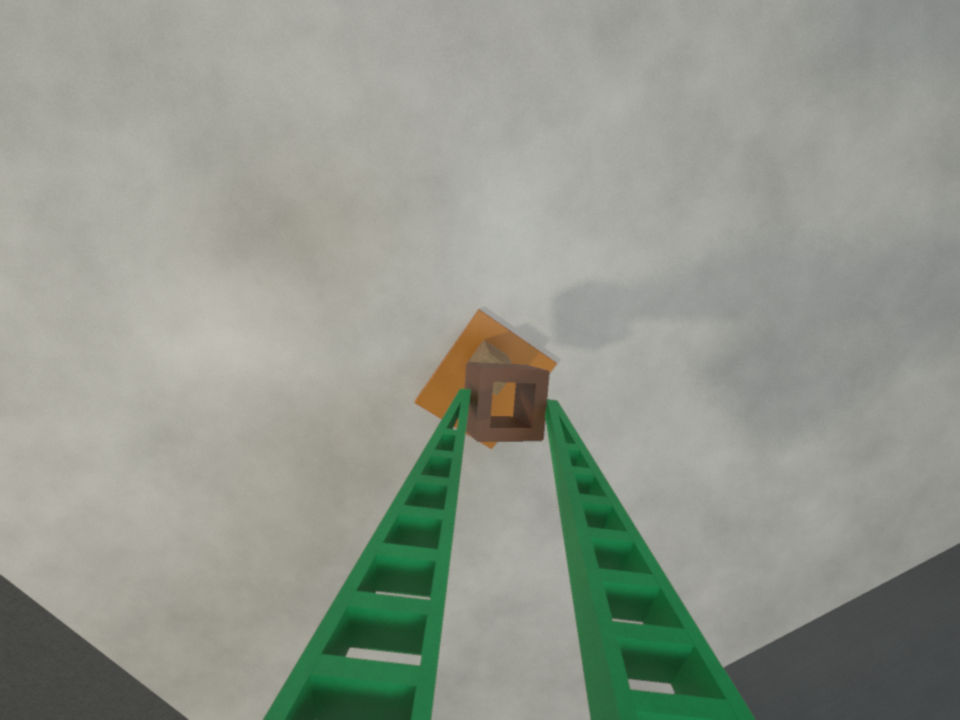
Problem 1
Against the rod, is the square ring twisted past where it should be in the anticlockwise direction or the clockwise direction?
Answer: anticlockwise
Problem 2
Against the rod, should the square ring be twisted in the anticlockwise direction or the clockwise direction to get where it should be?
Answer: clockwise
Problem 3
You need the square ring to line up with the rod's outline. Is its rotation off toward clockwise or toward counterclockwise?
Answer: It's off toward counterclockwise.
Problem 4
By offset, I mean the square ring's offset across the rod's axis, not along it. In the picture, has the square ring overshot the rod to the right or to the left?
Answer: It has overshot to the left.
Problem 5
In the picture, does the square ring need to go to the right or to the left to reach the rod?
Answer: It needs to go to the right.
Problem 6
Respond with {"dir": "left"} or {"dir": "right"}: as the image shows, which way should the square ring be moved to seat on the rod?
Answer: {"dir": "right"}
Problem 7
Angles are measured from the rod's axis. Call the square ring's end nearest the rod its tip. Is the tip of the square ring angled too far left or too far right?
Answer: Too far left
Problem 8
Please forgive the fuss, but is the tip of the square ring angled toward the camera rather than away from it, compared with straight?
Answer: No
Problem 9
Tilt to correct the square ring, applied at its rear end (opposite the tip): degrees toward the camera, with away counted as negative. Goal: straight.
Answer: -6°
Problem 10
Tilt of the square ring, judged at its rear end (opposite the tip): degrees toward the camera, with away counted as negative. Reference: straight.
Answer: 6°
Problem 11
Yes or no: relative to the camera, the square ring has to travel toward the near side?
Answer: No
